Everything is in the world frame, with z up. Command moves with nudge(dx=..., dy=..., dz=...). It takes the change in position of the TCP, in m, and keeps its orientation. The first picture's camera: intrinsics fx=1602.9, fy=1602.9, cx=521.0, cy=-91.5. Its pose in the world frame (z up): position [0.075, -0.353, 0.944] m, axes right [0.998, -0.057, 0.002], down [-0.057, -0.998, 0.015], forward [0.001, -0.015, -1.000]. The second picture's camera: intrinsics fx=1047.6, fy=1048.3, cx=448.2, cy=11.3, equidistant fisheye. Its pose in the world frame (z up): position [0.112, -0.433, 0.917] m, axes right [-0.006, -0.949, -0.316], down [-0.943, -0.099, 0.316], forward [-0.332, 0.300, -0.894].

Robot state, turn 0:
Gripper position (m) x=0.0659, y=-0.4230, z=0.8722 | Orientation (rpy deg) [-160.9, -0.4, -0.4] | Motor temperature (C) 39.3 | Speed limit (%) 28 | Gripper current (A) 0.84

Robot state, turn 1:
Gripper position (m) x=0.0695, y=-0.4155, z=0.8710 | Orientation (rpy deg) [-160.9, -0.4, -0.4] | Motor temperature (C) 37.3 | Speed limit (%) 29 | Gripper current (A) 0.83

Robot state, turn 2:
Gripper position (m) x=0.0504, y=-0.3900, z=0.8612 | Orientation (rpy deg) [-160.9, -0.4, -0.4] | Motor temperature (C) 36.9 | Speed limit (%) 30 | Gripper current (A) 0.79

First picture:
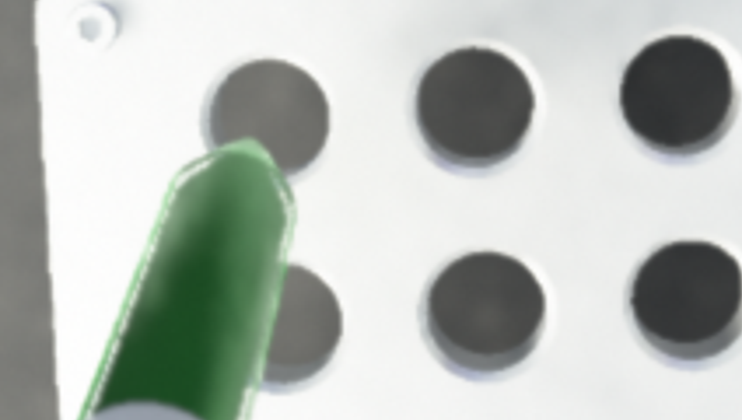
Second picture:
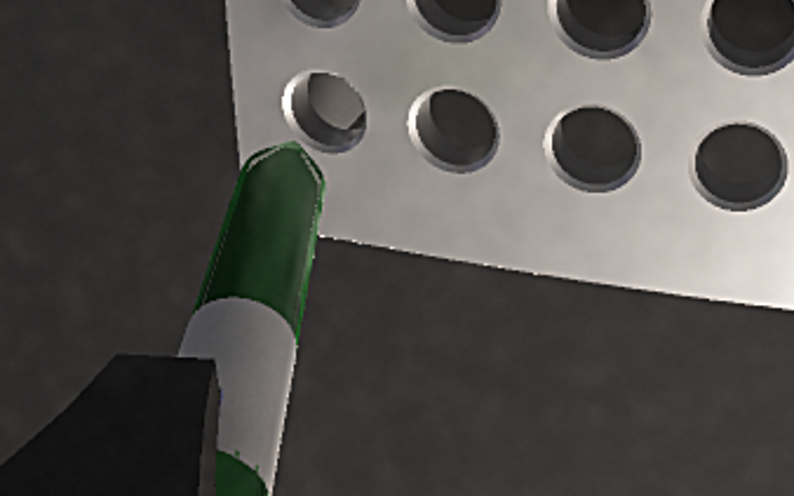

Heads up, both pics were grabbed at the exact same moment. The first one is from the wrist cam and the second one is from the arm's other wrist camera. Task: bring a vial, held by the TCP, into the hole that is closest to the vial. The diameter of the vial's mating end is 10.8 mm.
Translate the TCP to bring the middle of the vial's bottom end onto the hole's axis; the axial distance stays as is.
nudge(dx=-0.0001, dy=0.0009, dz=0.0000)

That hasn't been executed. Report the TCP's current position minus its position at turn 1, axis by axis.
x=-0.0191, y=0.0255, z=-0.0098
